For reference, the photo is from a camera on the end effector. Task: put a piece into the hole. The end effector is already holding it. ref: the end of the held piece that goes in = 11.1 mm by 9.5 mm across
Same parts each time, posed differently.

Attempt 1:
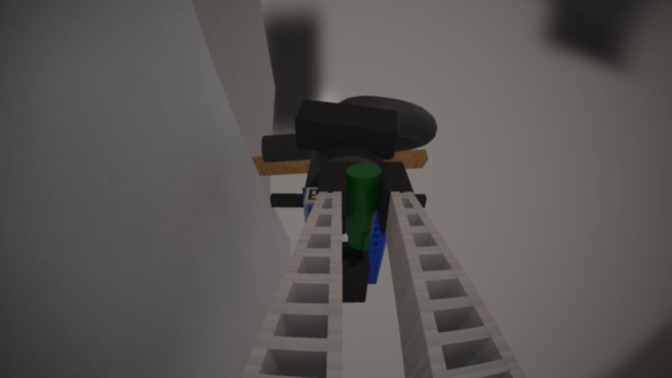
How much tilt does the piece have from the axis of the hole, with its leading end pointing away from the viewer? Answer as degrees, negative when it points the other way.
-2
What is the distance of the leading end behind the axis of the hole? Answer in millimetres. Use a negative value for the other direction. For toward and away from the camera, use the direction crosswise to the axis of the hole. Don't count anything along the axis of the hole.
-0.2
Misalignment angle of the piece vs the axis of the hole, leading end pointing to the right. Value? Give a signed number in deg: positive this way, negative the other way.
-1
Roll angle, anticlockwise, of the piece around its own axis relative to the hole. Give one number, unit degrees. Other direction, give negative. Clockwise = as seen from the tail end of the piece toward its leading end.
+26
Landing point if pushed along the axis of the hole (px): (357, 254)

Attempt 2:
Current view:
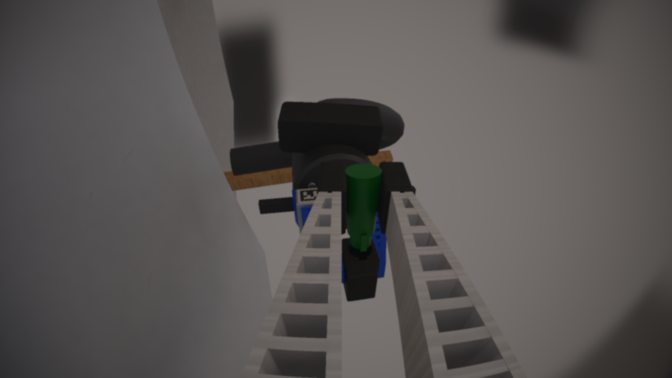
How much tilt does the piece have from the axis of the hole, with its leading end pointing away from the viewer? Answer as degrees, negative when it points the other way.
0
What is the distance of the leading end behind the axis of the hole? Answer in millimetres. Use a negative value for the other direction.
+0.1
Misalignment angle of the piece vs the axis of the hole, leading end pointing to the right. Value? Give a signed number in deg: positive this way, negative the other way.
0
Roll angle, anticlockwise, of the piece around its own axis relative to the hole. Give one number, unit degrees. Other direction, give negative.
0
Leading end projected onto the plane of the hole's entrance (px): (360, 248)

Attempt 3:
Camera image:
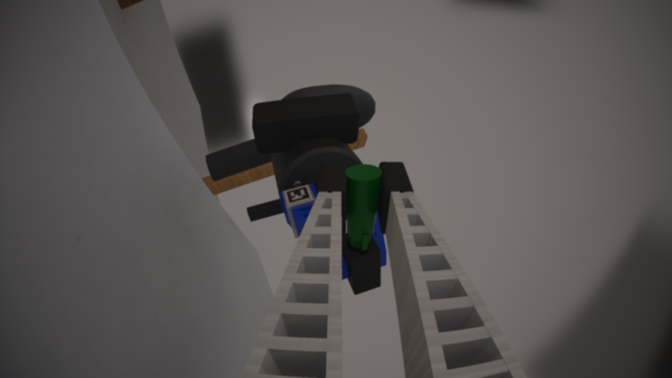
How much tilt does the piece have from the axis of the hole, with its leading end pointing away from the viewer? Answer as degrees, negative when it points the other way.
-1
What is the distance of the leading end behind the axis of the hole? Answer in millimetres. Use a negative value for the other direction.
-0.4
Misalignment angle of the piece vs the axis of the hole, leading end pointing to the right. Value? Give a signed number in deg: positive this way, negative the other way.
-6
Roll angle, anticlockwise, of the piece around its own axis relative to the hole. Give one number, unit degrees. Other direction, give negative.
0
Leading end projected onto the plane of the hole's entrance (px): (359, 243)

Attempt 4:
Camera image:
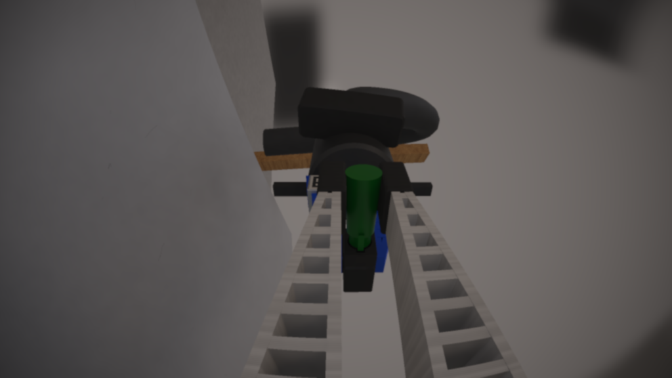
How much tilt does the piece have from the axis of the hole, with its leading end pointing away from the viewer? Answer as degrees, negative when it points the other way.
0
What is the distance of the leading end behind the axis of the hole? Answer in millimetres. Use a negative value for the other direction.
0.0
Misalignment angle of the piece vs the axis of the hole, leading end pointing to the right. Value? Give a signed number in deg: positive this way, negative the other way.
0
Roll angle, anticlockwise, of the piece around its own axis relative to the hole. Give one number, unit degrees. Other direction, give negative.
0
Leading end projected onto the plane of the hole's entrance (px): (359, 241)

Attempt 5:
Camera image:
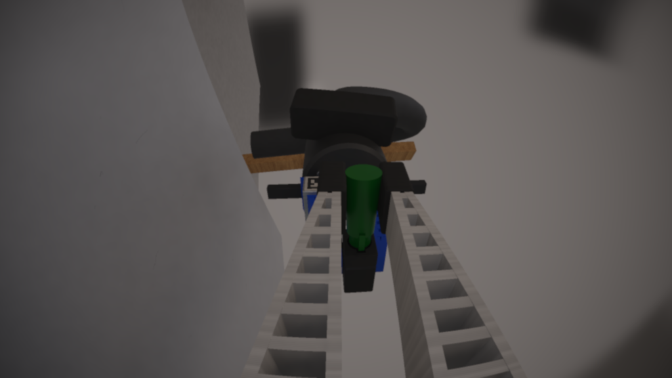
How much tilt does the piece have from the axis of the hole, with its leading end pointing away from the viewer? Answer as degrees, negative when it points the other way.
0
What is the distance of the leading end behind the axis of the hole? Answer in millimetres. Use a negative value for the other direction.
+0.1
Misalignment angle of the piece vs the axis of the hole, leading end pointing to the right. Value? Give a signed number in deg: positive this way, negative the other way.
0
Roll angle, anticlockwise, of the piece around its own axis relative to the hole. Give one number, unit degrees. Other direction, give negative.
0
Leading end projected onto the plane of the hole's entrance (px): (359, 241)

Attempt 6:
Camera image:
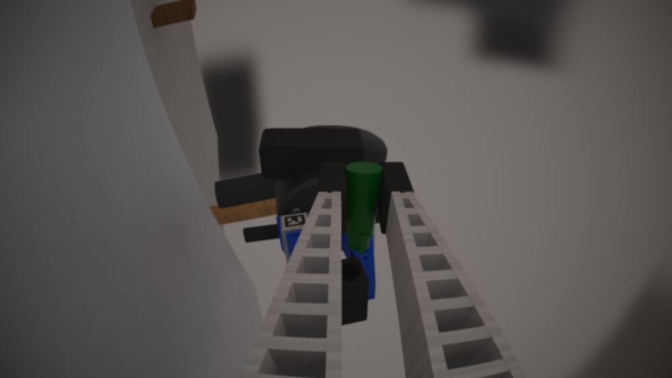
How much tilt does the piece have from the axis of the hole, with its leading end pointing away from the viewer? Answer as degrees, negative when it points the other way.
-1
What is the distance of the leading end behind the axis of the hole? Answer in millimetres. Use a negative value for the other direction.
+5.1
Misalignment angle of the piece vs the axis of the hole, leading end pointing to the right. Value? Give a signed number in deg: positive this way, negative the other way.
-4
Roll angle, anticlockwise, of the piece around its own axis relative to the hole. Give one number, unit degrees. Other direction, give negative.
0
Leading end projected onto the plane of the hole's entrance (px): (357, 263)

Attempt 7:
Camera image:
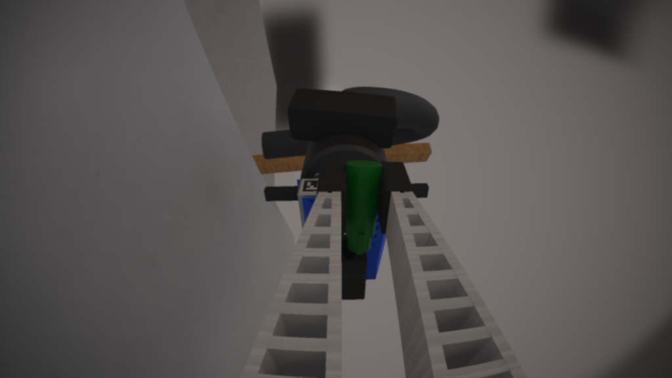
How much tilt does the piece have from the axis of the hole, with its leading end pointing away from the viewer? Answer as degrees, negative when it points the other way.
-17
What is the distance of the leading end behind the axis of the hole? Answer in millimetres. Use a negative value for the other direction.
-1.4
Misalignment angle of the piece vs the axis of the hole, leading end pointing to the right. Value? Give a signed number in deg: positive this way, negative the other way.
-2
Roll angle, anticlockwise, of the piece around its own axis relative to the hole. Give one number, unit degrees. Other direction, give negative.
0
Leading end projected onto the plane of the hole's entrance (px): (358, 249)

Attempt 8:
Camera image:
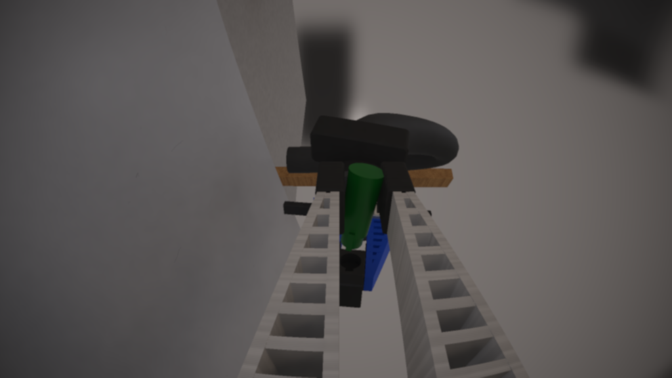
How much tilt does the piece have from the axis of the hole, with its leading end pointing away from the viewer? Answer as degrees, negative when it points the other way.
0
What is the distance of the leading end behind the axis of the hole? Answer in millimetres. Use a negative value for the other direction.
-5.8
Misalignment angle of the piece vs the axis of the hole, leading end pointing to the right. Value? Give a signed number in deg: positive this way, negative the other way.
-8
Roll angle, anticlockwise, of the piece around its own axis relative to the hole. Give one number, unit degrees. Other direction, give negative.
-9
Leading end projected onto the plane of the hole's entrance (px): (350, 269)
